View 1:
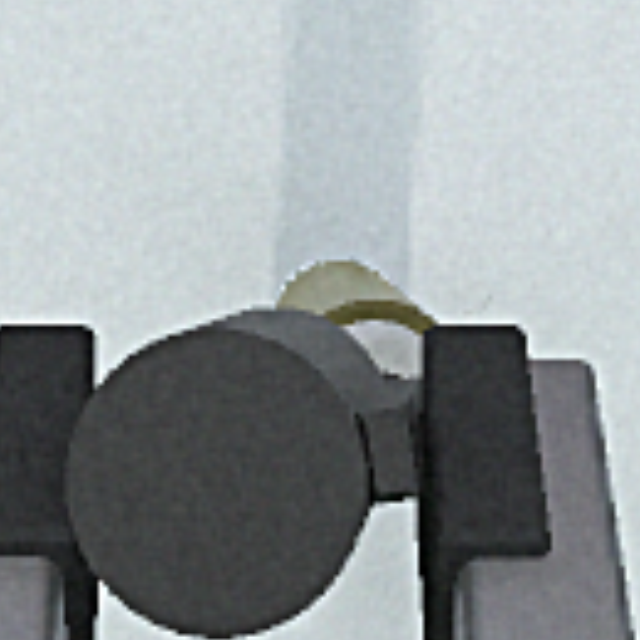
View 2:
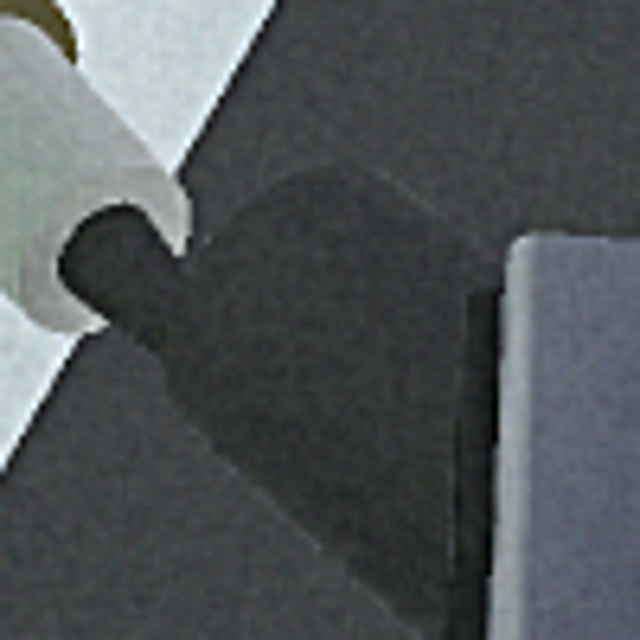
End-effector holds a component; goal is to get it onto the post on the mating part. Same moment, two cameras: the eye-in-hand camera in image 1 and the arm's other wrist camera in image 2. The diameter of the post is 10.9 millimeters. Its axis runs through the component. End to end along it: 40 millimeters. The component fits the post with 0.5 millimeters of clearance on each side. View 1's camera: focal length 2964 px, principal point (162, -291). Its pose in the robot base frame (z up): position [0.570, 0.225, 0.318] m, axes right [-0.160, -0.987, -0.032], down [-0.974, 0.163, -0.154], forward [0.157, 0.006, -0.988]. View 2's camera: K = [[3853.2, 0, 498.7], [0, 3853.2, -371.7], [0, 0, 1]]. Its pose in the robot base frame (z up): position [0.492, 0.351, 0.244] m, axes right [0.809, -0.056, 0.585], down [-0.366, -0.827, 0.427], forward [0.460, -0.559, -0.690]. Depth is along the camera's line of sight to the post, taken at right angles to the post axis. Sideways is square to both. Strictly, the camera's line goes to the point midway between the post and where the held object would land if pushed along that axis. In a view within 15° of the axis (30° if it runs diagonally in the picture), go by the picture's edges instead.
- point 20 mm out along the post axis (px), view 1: (405, 454)
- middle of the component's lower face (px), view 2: (295, 305)
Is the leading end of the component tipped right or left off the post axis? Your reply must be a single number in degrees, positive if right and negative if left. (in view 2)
-3
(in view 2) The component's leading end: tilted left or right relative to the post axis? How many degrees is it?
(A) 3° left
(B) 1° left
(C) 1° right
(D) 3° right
A
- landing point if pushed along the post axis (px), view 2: (218, 228)
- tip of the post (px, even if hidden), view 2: (204, 354)
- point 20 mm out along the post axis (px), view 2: (444, 605)
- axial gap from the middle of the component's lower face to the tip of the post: 6.6 mm
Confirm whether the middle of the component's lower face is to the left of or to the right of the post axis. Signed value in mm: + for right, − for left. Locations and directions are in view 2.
4.6
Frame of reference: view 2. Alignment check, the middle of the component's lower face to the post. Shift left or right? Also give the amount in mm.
4.6 mm left
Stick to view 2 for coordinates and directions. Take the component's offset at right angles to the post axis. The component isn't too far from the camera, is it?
No, it isn't.
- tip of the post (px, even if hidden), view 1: (390, 425)
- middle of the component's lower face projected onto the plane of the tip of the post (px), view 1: (275, 418)
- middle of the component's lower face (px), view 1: (275, 427)
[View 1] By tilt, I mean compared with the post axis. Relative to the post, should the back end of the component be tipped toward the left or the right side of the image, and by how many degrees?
Toward the right side, 4 degrees
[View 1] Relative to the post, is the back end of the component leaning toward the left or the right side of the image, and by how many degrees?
Toward the left side, 4 degrees
